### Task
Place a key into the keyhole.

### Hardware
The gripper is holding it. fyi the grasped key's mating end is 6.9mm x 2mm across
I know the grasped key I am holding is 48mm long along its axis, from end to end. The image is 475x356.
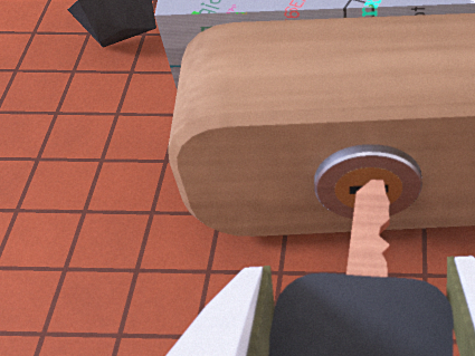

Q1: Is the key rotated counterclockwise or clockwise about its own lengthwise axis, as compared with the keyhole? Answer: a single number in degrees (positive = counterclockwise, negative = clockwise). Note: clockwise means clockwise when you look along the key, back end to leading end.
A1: 0
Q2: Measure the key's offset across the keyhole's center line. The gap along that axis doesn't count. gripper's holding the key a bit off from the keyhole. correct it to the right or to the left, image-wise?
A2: to the left
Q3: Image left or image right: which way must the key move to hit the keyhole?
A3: Image left
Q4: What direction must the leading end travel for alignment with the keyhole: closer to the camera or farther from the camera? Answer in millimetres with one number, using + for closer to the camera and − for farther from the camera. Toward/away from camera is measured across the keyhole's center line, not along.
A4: -8
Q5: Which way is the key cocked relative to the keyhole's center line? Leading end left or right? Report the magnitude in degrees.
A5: 8° right
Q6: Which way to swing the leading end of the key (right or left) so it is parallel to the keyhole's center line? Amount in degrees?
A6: 8° left
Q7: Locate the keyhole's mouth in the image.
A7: (368, 189)
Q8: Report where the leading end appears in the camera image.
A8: (377, 183)
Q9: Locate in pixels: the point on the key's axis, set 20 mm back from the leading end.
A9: (367, 280)
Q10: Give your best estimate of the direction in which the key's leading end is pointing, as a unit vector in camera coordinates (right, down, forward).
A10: [0.07, -0.78, 0.62]
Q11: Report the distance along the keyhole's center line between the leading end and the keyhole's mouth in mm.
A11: 5 mm
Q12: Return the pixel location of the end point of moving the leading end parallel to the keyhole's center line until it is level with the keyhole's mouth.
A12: (376, 162)
